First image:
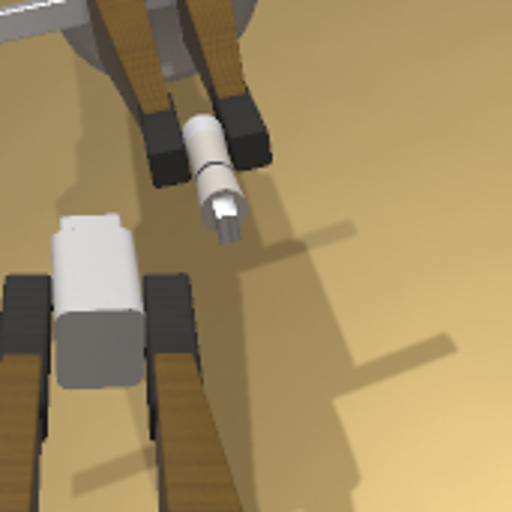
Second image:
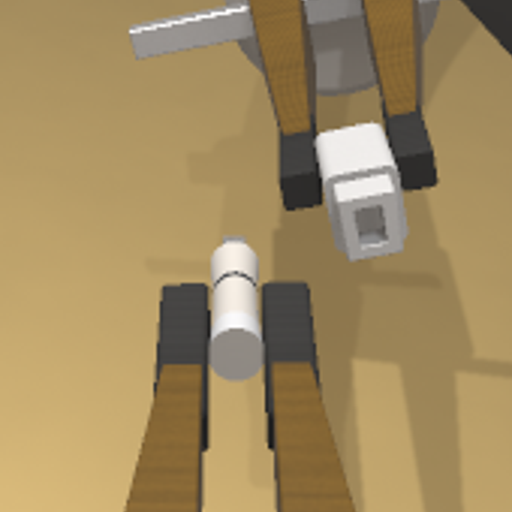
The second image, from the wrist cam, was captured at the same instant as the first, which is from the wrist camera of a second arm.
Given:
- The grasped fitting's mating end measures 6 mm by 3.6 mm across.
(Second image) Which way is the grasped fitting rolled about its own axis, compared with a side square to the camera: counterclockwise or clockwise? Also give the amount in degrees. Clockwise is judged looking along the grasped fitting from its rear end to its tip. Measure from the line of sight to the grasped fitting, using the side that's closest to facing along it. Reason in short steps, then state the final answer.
Across its tip, its midline runs from (223, 251) to (245, 251)
Square to the camera, that would run from (223, 251) to (245, 251)
So it's rolled about 0°
Answer: 0°
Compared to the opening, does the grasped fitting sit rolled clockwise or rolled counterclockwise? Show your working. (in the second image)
Across its tip, its midline runs from (223, 251) to (245, 251)
Matched to the opening, that would run from (223, 253) to (245, 249)
So it's rolled about 11° clockwise
Answer: clockwise
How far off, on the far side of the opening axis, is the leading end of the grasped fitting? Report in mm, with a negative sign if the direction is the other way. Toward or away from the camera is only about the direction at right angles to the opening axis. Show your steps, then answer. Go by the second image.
The second image: tip at (234, 251), opening at (370, 226)
The first image: tip at (229, 229), opening at (90, 244)
Let g be the gap along the axis, d the offset away from the second image's camera, and s the offset to the right in the second image
s ≈ -22.4 mm
In the second image it looks -1.9 mm out along the axis: 0.5 g + 0.86 d + 0.12 s = -1.9
In the first image it looks 0.3 mm out along the axis: 0.62 g - 0.79 d = 0.3
Solving: g = 0.9 mm, d = 0.4 mm
Answer: 0.4
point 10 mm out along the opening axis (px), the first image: (86, 207)
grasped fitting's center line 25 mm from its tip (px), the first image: (205, 145)
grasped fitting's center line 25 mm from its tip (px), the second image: (236, 340)
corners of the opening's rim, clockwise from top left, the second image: (354, 211), (381, 205), (387, 242), (360, 247)
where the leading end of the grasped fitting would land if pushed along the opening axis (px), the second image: (234, 247)
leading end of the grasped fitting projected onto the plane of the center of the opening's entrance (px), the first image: (230, 233)
